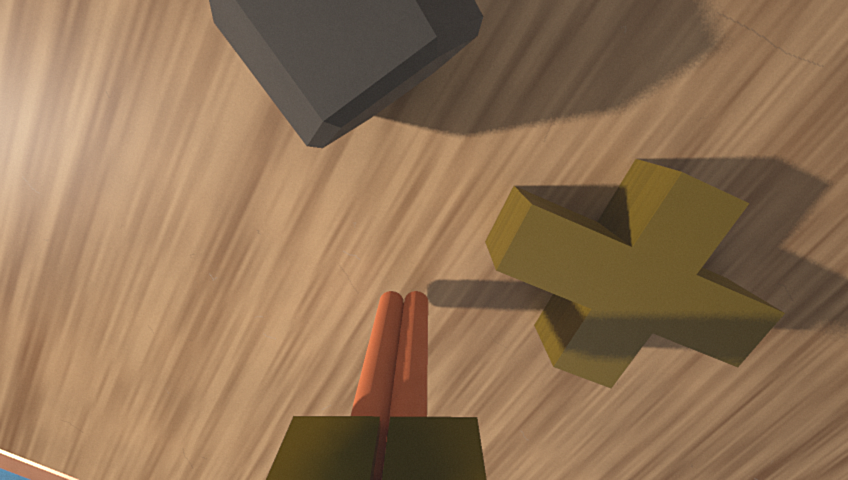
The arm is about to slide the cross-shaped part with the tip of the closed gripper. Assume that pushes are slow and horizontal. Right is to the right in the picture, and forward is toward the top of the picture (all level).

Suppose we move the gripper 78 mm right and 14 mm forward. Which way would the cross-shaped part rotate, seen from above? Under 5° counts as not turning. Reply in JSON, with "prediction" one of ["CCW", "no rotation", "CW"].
{"prediction": "no rotation"}
